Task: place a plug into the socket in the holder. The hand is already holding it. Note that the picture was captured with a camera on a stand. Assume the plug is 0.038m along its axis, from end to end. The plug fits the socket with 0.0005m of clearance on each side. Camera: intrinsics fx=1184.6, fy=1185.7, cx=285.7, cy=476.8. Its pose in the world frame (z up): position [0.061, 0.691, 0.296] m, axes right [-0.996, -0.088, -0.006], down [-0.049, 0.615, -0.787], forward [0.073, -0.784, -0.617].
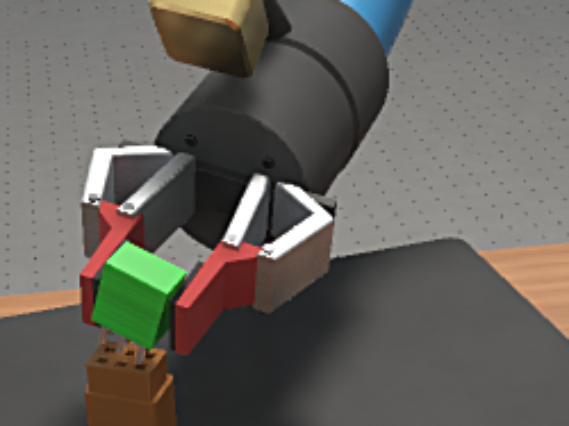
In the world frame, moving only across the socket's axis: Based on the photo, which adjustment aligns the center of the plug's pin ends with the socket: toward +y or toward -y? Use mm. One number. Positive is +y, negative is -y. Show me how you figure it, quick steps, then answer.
Move to the right ≈ 0.0 mm, along [-0.97, -0.25, 0.00]
Move further from the camera ≈ 1.0 mm, along [0.25, -0.97, 0.00]
y: 0.0 × -0.25 + 1.0 × -0.97 = -1.0 mm
Final answer: -1.0
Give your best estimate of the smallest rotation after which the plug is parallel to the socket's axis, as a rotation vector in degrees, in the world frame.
[5, 18, 0]
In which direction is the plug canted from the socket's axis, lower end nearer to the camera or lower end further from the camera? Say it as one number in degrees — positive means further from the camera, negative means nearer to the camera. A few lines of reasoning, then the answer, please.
If it were straight, the plug would be seen about 59° from end-on
It's seen about 50° from end-on
Its back end leans 59 - 50 = 9° nearer to the camera, so its lower end points further from the camera
Final answer: 9
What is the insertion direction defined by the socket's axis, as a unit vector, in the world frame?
[0.00, 0.00, -1.00]
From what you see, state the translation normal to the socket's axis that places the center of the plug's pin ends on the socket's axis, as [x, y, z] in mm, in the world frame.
[0.2, -1.0, 0.0]
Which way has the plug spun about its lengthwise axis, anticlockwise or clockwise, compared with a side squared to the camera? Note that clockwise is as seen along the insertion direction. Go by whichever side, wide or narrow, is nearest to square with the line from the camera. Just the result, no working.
Clockwise
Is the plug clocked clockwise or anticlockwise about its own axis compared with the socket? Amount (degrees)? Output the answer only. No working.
Clockwise, 3 degrees
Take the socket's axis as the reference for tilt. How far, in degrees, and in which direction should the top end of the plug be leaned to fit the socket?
16° to the left
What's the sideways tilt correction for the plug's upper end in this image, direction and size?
Left, 16°
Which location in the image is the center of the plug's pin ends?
(124, 346)
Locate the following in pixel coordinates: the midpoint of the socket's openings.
(125, 357)
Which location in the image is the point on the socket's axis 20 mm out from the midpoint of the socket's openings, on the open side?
(121, 312)
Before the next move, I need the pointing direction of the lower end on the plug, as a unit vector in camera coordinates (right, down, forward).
[-0.30, 0.67, 0.68]
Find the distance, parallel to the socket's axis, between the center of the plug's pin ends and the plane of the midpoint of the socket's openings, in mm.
5.5 mm
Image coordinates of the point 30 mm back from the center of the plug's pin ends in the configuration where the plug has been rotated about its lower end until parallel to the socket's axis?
(117, 276)
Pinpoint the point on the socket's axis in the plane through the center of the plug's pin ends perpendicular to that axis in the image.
(124, 345)
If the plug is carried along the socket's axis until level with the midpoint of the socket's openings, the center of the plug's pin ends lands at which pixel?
(125, 359)
